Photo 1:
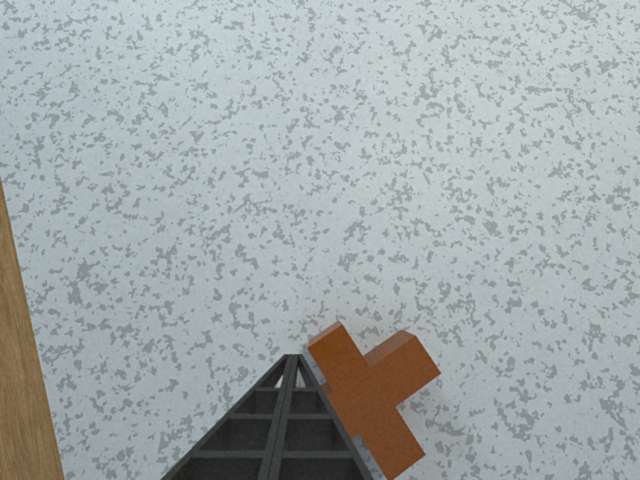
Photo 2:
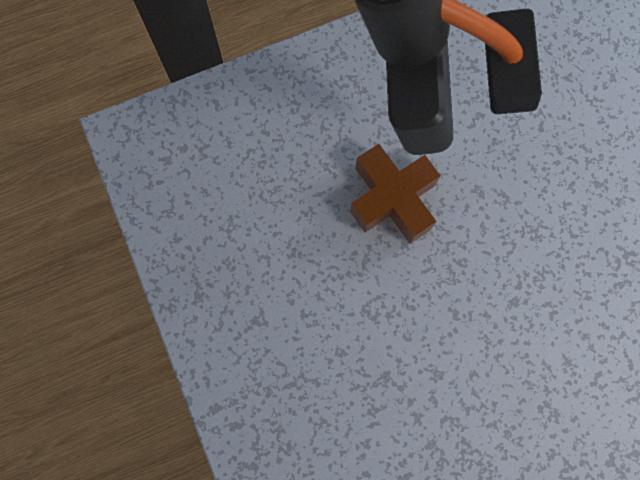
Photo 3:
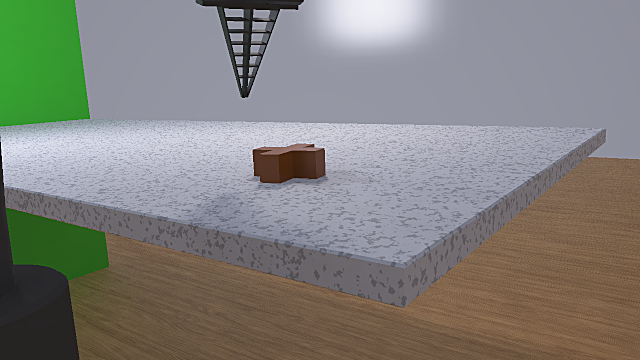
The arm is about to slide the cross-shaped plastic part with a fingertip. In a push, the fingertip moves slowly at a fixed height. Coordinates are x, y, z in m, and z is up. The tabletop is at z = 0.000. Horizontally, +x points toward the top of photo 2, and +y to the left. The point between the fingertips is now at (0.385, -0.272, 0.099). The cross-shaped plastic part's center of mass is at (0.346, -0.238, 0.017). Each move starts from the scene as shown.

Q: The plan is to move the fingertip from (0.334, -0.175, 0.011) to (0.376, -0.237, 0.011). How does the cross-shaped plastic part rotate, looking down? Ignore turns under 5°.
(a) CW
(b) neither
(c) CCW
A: a

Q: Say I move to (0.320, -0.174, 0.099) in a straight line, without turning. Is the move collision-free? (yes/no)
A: yes

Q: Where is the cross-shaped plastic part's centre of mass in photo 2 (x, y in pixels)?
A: (394, 194)

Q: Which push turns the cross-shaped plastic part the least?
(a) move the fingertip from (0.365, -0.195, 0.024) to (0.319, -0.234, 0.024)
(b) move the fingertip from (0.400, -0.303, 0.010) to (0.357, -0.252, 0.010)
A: (b)

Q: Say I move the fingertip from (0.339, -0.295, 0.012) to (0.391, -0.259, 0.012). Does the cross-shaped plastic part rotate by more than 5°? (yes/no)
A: yes

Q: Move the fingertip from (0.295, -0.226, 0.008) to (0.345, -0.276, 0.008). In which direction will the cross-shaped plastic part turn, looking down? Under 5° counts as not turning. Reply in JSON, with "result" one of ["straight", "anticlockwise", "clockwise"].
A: {"result": "anticlockwise"}

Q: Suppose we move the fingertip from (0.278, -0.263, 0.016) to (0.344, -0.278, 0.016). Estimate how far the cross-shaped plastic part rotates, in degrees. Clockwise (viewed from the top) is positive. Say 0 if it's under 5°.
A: -34

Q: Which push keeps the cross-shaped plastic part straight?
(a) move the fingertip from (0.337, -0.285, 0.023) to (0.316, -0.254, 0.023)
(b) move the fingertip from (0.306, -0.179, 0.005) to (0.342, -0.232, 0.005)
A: (b)

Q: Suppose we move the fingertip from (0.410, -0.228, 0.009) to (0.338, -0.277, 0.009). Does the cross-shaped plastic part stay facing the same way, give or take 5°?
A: No.

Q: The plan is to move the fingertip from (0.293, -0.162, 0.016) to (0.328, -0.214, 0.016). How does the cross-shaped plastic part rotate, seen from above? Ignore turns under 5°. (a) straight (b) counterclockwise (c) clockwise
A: a

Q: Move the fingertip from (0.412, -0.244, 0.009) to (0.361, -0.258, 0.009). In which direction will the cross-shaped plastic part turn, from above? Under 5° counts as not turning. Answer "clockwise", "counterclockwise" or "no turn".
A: clockwise

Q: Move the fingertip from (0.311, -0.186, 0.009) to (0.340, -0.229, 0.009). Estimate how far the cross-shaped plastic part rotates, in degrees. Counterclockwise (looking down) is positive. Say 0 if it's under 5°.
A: 0

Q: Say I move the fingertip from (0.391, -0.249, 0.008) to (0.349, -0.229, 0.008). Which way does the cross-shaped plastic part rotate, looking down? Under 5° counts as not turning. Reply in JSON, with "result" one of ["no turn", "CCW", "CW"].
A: {"result": "CCW"}
